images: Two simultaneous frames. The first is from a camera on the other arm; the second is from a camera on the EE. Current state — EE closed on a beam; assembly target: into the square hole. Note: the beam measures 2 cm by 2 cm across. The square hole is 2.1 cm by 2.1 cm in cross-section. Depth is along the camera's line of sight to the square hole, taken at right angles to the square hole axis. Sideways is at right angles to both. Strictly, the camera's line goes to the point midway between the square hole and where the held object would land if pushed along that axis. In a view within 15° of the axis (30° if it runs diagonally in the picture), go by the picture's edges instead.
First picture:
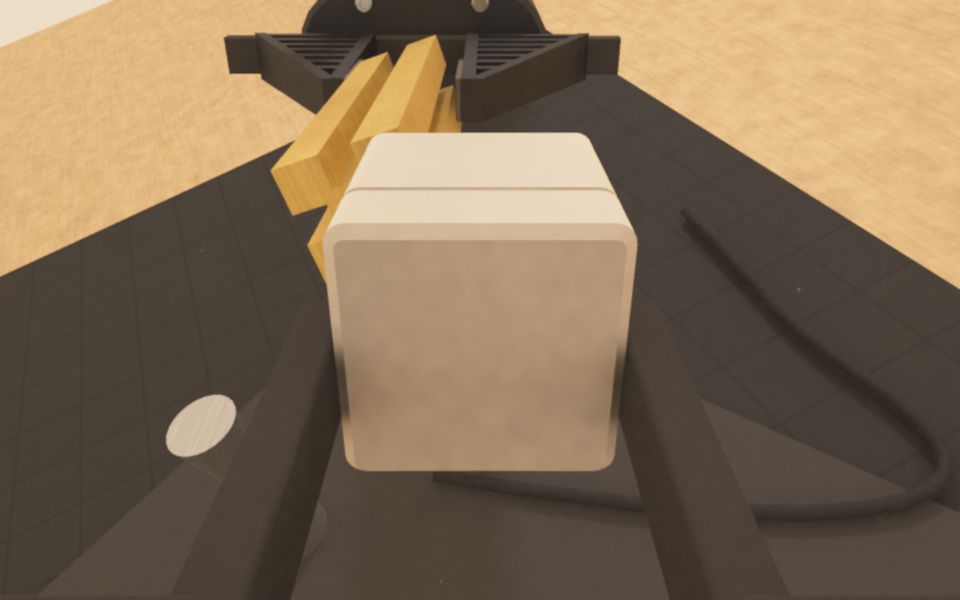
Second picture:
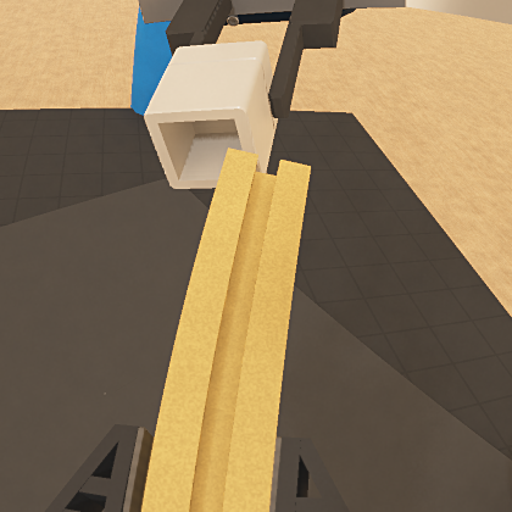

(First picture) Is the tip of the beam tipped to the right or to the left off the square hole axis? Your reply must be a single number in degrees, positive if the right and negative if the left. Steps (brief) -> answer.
Tip at (360, 211)
50 mm back along its center line: (397, 123)
If it were straight, that would be at (395, 126)
The difference has a component of 1.7 px to the right
At about 4.8 px/mm, that's 1.7 / 4.8 = 0.4 mm
Its tail end leans asin(0.4 / 50) = 0° that way
Answer: 0
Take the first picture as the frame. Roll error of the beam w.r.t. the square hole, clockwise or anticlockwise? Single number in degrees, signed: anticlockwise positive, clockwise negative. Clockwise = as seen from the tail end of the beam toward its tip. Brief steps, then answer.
Across its tip, its midline runs from (300, 230) to (423, 190)
Matched to the square hole, that would run from (294, 210) to (427, 211)
So it's rolled about 19° clockwise
Answer: -19
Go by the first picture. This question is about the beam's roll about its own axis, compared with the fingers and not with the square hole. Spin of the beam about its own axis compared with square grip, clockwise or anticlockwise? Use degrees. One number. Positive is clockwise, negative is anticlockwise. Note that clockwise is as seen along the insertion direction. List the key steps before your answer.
Across its tip, its midline runs from (300, 230) to (423, 190)
Square in the fingers, that would run from (294, 210) to (427, 211)
So it's rolled about 19° clockwise
Answer: +19
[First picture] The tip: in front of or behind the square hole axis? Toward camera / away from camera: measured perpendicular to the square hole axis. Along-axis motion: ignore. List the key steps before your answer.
The first picture: tip at (360, 211), square hole at (480, 236)
The second picture: tip at (263, 186), square hole at (204, 151)
Let g be the gap along the axis, d the offset away from the first picture's camera, and s the offset to the right in the first picture
s ≈ -17.2 mm
In the first picture it looks 3.7 mm out along the axis: 0.39 g - 0.9 d - 0.21 s = 3.7
In the second picture it looks 3.5 mm out along the axis: 0.71 g + 0.54 d + 0.46 s = 3.5
Solving: g = 12.1 mm, d = 5.2 mm
Answer: behind
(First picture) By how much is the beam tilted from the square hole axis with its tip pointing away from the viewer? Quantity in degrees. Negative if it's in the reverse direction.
+1
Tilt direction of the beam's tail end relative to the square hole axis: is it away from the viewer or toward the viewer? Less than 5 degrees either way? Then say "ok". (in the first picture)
ok
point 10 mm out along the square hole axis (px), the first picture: (480, 209)
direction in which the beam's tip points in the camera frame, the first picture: [-0.01, 0.48, -0.88]
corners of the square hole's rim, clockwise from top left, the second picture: (157, 123), (234, 118), (250, 178), (178, 180)
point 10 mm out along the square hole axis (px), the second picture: (196, 178)
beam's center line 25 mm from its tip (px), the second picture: (245, 267)
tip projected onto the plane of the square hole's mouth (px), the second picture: (270, 152)
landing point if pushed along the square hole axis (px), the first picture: (347, 243)
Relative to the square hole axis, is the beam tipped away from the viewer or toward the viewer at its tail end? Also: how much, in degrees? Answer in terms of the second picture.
0 degrees
